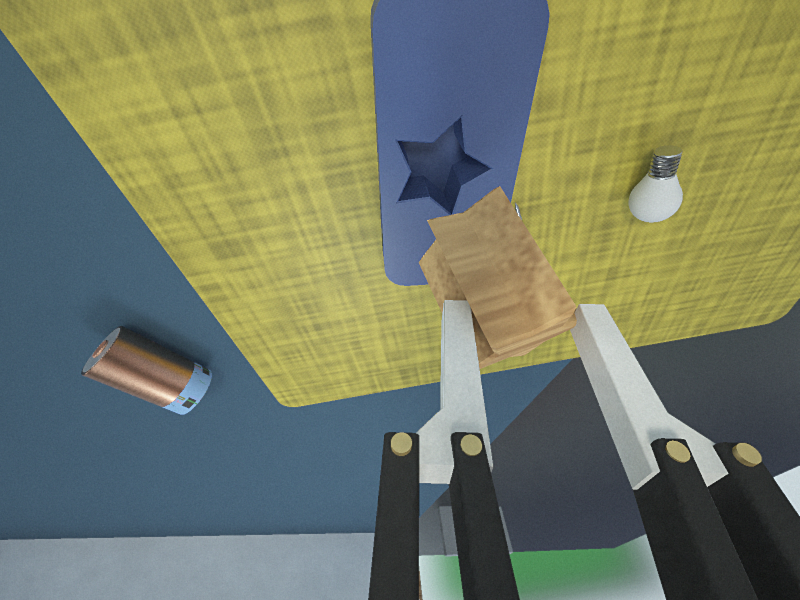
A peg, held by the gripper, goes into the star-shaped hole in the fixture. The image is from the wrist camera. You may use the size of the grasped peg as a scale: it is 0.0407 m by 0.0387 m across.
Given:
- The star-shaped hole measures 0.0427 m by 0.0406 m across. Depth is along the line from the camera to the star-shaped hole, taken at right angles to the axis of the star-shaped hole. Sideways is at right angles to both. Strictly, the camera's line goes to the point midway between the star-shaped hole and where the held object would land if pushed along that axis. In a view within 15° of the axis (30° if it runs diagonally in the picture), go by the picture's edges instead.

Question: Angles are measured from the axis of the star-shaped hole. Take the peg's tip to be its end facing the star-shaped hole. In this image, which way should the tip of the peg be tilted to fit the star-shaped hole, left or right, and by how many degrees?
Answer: Right, 6 degrees
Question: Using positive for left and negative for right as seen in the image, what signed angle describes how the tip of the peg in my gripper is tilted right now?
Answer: 6°
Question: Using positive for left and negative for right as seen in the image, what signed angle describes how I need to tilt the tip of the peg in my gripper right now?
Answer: -6°
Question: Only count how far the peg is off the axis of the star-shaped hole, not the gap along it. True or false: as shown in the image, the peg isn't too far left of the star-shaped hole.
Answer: True
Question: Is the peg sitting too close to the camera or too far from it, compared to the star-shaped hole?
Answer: Too far
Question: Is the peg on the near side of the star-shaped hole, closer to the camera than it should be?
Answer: No
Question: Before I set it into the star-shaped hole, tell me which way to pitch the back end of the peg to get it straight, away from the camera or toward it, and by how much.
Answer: Toward the camera by 26°
